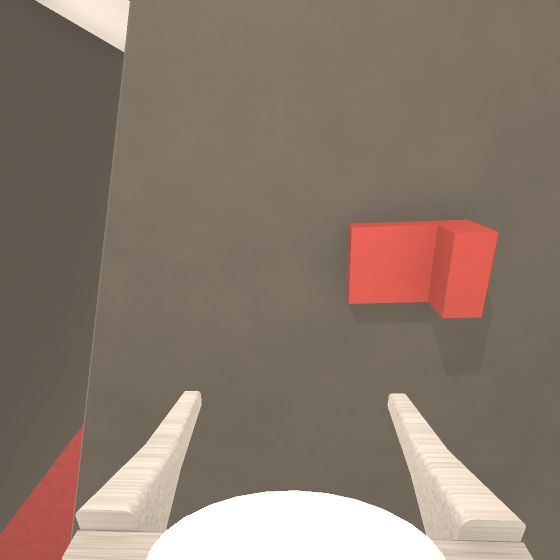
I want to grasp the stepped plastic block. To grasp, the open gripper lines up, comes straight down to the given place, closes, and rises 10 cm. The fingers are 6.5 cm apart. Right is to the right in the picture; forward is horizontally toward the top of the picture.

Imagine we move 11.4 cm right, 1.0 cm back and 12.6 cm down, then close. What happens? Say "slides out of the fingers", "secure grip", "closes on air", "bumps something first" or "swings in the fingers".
secure grip

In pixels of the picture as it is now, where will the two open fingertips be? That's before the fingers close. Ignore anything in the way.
[408, 288] and [502, 288]

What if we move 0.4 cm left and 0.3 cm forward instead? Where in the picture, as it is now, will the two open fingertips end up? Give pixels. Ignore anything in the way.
[187, 389] and [376, 392]

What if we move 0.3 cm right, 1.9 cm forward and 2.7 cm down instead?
[222, 314] and [383, 315]

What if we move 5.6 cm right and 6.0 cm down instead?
[338, 319] and [466, 319]

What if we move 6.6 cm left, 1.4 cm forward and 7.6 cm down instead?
[115, 279] and [232, 279]

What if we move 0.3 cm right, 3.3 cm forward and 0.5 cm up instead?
[196, 321] and [416, 322]

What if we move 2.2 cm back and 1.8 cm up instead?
[192, 490] and [395, 495]

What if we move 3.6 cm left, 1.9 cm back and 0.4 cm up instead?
[104, 444] and [282, 447]
